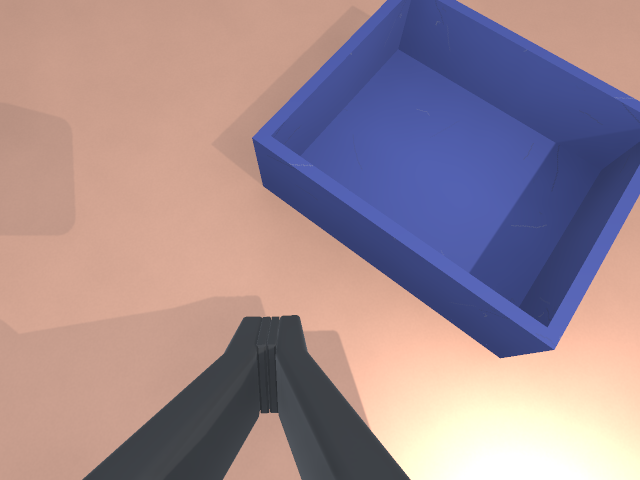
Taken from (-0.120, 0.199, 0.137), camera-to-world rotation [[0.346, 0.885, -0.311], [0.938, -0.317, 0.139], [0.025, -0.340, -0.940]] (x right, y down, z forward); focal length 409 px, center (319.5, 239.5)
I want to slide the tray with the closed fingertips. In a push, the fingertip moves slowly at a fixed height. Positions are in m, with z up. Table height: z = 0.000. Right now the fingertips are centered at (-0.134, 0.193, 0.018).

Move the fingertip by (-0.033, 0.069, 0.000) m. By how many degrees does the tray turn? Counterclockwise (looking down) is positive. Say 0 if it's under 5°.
0
